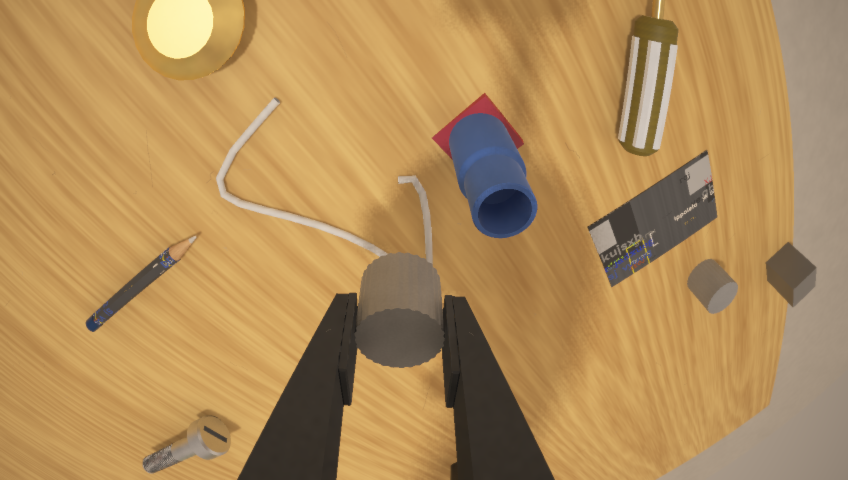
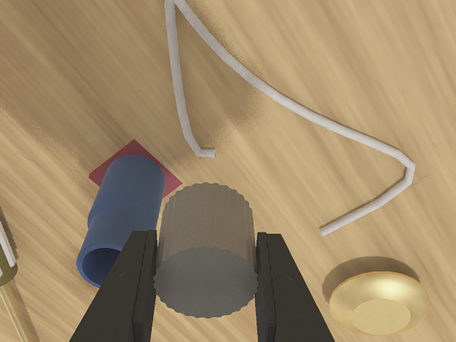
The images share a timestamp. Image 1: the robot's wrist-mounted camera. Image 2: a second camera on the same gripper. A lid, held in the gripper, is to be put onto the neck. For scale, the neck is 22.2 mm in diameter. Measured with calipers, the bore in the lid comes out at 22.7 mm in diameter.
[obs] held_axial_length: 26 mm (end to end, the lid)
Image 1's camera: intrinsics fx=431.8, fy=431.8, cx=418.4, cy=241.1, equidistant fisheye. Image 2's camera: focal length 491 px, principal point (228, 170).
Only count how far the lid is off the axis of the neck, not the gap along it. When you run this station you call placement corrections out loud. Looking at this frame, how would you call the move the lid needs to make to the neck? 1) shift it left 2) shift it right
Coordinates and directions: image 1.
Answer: 2
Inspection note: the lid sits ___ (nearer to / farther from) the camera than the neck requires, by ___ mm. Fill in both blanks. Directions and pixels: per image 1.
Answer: Farther from, 19 mm
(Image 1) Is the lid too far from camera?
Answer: Yes
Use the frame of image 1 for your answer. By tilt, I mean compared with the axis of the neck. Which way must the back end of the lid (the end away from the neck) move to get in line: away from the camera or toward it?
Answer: Away from the camera
